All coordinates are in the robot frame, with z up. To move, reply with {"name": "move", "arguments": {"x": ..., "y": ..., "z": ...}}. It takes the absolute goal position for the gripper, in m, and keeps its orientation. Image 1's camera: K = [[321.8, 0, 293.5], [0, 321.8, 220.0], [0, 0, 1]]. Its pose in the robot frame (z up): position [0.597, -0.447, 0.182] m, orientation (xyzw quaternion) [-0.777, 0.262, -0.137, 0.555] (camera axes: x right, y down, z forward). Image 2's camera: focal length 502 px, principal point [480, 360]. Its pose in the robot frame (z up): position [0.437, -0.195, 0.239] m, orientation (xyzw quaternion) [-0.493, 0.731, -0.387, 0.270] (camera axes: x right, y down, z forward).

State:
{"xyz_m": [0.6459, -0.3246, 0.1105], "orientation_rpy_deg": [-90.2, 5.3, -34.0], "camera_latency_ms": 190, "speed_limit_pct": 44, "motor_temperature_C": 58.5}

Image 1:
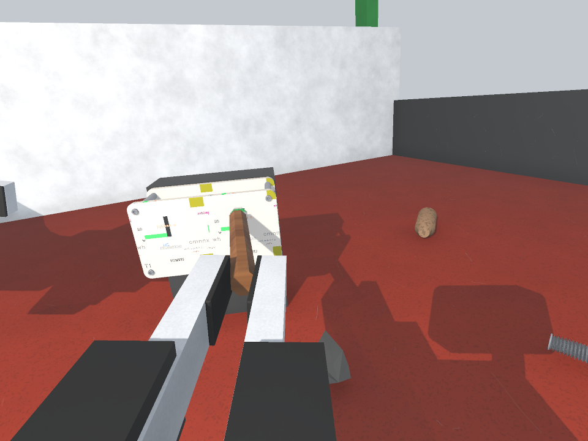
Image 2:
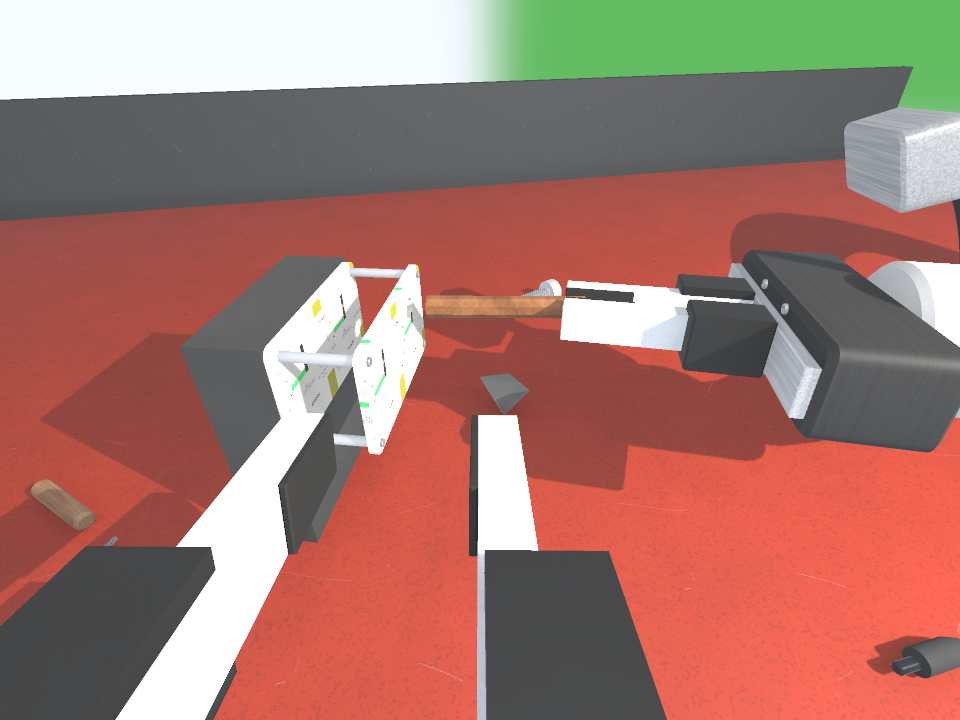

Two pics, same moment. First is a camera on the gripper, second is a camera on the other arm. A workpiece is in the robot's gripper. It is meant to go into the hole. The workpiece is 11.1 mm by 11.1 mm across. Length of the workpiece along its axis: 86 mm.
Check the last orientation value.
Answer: [-90.2, 5.3, -34.0]
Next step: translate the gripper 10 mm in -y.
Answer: {"name": "move", "arguments": {"x": 0.6459, "y": -0.3346, "z": 0.1105}}
